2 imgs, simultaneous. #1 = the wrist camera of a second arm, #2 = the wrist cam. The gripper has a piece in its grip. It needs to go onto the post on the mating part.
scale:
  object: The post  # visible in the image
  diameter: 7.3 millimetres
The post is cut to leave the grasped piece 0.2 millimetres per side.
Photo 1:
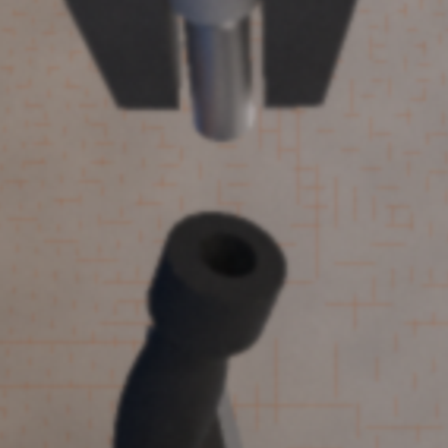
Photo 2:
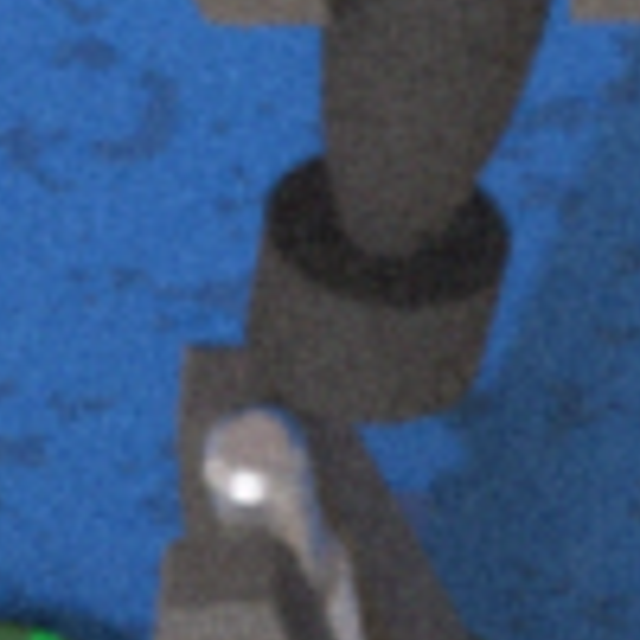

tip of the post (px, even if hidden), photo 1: (223, 124)
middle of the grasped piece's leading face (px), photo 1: (227, 254)
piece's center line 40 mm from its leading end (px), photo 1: (150, 447)
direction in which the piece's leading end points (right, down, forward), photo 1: [0.33, -0.78, -0.54]
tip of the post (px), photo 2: (252, 444)
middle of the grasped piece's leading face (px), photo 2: (364, 341)
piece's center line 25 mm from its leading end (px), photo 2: (429, 36)
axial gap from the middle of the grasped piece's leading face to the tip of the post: 14.8 mm
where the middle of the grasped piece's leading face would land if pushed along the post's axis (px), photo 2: (379, 443)
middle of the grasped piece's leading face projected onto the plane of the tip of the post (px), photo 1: (223, 184)
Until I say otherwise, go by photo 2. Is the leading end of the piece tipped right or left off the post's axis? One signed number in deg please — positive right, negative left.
-16
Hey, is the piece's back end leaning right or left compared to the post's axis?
right
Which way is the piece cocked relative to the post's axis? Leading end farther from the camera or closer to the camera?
closer
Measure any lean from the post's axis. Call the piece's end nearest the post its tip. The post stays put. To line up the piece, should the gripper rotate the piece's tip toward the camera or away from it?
Rotate the tip 15° away from the camera.
